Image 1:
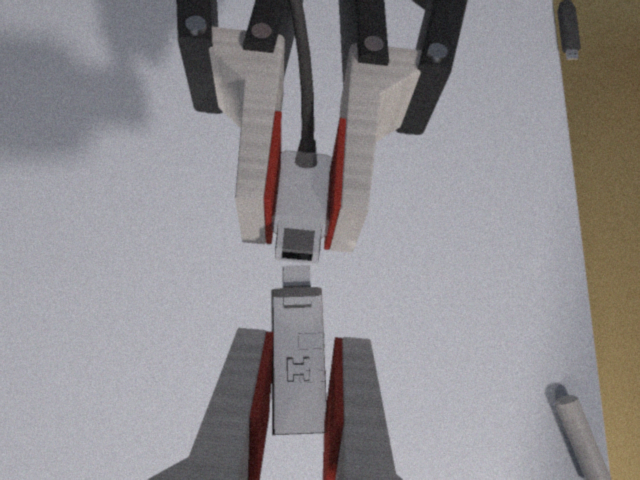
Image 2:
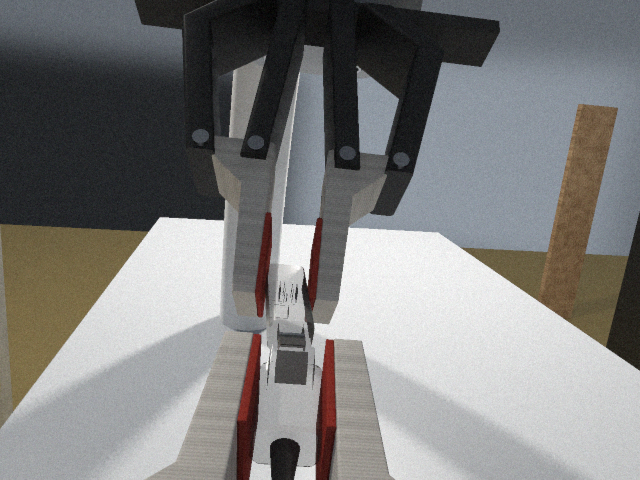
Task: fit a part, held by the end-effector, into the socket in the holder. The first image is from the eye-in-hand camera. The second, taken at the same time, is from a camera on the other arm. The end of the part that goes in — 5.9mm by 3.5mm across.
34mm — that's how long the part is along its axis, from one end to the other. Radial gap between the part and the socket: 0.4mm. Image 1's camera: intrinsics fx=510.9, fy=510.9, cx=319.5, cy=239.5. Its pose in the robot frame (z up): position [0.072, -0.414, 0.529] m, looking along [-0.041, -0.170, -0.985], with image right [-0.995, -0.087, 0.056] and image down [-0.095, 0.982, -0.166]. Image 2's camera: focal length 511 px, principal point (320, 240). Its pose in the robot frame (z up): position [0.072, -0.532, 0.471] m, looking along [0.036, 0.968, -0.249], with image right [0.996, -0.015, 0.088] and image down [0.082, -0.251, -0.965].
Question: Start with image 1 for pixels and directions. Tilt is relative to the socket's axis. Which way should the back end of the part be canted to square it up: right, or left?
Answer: It should be canted left.
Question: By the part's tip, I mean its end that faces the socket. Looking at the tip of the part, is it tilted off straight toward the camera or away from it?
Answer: Toward
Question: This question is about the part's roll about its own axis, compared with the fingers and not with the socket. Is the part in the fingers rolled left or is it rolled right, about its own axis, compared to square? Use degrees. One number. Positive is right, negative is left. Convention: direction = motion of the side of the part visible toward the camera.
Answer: -2
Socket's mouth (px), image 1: (297, 256)
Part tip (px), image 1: (296, 267)
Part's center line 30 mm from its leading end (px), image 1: (299, 413)
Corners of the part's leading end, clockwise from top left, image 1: (282, 265), (309, 264), (310, 269), (283, 270)
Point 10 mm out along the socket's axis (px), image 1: (292, 300)
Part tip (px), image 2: (292, 350)
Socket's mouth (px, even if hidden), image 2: (292, 358)
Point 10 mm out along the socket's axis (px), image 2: (294, 330)
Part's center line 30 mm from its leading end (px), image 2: (285, 284)
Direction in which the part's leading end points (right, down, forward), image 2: [0.11, 0.42, -0.90]
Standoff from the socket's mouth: 0.26 cm
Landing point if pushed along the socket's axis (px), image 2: (291, 358)
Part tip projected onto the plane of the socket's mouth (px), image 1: (297, 256)
